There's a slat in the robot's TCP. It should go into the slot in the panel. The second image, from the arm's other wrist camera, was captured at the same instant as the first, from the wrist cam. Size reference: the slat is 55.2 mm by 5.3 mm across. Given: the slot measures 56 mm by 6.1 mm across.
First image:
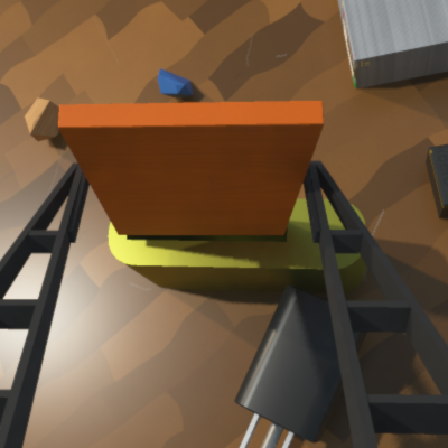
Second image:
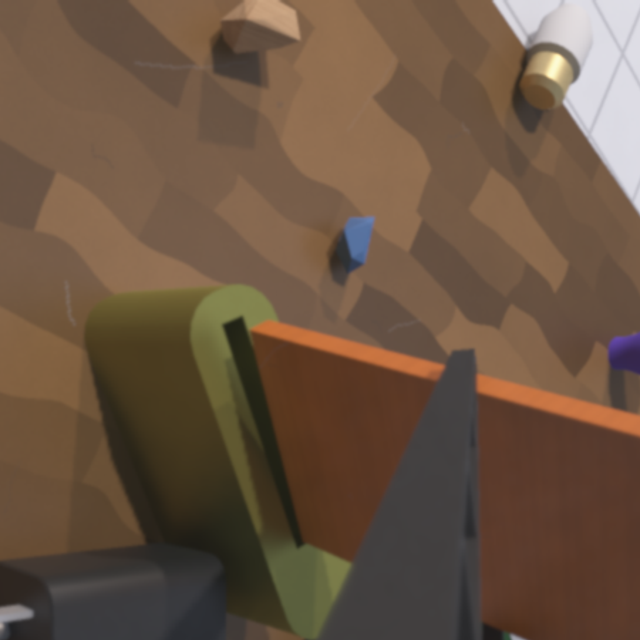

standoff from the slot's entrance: 5.4 mm
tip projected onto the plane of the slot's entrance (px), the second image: (271, 437)
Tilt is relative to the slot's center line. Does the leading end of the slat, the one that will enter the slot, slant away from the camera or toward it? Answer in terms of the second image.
toward
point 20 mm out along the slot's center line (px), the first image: (191, 216)
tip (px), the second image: (286, 438)
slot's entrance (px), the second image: (271, 438)
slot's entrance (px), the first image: (204, 232)
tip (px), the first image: (200, 227)
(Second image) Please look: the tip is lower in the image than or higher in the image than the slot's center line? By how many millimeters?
higher, 0.3 mm
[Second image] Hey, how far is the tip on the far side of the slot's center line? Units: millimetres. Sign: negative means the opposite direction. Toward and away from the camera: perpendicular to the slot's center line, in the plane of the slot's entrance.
0.1
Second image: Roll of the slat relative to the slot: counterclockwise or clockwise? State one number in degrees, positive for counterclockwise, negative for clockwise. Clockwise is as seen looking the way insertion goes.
3
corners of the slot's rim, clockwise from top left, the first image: (127, 223), (287, 224), (286, 241), (126, 239)
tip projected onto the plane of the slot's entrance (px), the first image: (203, 231)
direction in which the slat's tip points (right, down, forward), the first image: [0.07, 0.29, 0.95]
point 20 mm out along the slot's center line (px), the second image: (328, 444)
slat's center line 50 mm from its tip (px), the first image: (195, 180)
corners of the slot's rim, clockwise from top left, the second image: (221, 324), (243, 315), (315, 538), (297, 549)
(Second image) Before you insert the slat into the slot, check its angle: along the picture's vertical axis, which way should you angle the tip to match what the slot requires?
Down
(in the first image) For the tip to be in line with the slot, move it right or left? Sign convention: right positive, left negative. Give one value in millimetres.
0.2
